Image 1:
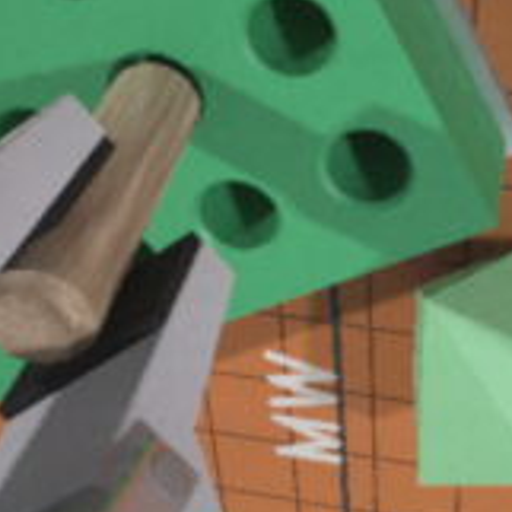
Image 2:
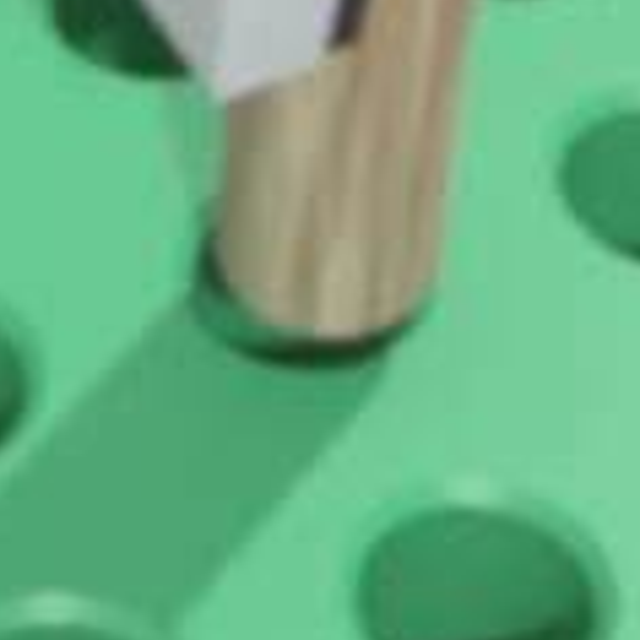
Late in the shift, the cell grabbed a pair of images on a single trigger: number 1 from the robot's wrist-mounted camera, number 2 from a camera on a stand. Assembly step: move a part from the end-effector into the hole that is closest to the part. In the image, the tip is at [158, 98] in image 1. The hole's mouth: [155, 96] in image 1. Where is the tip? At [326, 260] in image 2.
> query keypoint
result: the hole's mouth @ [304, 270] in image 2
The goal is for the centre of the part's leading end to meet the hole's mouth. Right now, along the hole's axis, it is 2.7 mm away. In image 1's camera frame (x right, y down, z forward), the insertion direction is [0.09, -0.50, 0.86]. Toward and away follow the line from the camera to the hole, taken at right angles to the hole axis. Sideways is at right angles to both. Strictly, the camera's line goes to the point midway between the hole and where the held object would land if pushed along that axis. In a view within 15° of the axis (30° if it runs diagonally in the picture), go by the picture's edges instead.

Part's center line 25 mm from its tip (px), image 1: [107, 188]
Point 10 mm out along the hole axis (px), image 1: [130, 126]
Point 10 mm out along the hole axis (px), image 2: [320, 149]
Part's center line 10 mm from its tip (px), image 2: [338, 149]
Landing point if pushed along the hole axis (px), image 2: [322, 292]
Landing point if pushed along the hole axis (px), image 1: [164, 90]
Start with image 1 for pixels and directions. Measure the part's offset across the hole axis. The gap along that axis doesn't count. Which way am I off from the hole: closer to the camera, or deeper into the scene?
Closer to the camera.
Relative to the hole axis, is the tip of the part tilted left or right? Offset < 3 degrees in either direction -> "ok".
Left
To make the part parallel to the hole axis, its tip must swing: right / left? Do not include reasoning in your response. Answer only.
Right
